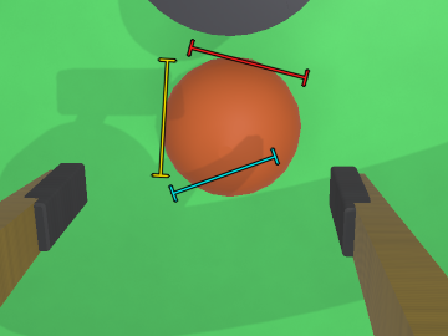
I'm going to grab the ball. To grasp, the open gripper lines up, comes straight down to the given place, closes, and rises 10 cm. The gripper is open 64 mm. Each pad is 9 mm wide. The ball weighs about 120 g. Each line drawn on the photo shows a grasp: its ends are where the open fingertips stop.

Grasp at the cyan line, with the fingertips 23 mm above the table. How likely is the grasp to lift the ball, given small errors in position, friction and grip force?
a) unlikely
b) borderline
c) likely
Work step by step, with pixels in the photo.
Open fingertips: [173, 193] and [275, 156]
Way in: a finger hits the ball at [273, 175].
Answer: a
